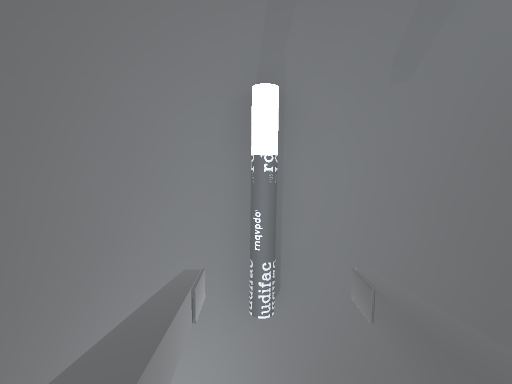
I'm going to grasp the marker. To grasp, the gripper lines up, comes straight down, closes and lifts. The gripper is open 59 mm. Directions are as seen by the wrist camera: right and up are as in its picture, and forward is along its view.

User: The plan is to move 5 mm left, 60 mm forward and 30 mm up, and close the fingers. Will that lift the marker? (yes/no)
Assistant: yes

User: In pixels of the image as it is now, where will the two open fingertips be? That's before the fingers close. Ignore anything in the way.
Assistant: [215, 202] and [310, 203]

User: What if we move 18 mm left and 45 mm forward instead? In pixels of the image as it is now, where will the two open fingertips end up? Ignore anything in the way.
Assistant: [187, 256] and [291, 256]

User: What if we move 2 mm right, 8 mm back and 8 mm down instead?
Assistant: [207, 312] and [364, 312]
